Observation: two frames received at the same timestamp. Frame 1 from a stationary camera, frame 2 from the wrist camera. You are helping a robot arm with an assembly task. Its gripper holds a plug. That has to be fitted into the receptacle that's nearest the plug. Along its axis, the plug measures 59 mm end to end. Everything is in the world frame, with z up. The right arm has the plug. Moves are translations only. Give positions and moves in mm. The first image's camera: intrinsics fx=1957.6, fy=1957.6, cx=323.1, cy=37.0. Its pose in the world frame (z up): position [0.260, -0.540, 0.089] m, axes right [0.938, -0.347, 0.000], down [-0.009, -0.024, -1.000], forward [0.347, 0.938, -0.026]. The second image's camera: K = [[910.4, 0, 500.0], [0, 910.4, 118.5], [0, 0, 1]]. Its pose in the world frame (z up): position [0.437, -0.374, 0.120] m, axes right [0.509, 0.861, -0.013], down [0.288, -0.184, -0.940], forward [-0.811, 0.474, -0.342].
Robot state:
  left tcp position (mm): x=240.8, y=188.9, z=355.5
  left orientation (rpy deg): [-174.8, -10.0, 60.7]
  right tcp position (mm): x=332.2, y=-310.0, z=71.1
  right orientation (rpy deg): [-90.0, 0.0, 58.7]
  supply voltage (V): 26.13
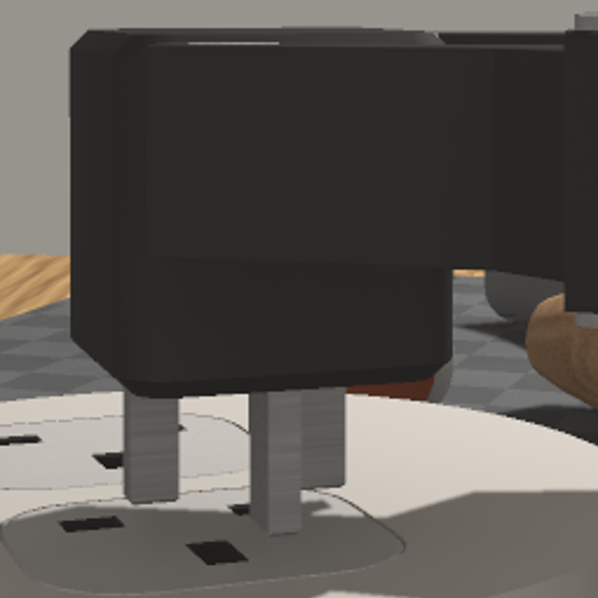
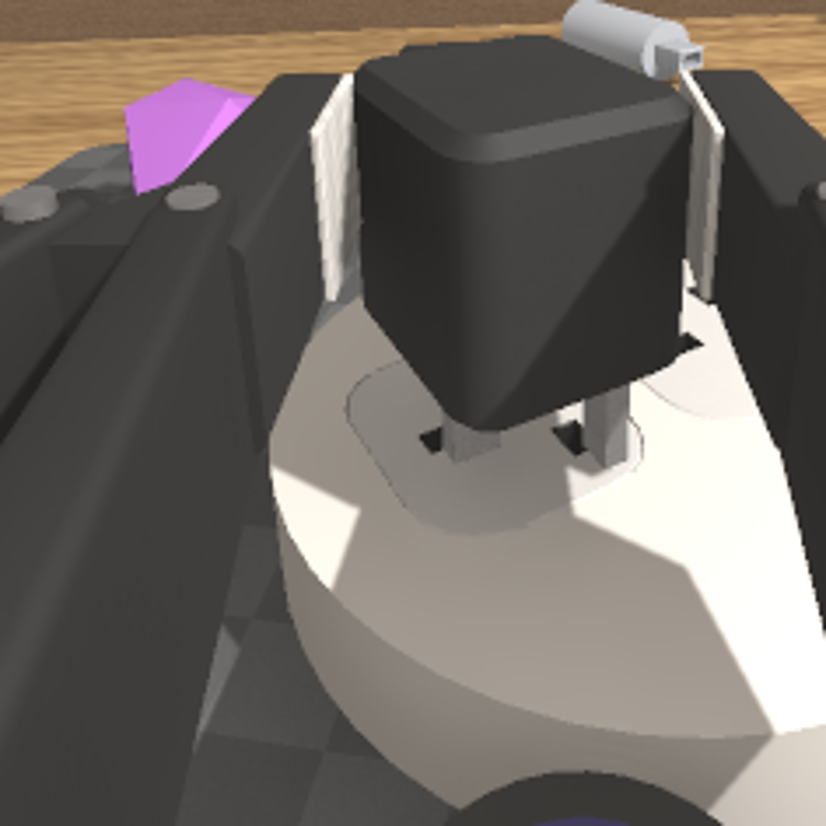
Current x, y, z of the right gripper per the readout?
x=332.2, y=-310.0, z=71.1

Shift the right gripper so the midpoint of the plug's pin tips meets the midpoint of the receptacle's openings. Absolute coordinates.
x=324.7, y=-310.3, z=69.0
